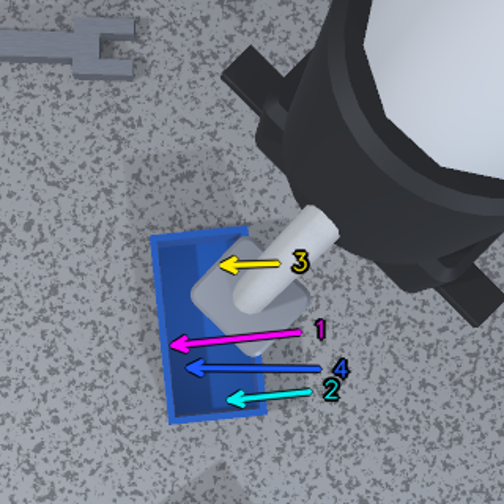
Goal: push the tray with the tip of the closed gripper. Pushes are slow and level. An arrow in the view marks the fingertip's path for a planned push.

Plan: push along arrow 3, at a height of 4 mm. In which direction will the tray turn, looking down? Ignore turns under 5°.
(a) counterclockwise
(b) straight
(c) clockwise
a
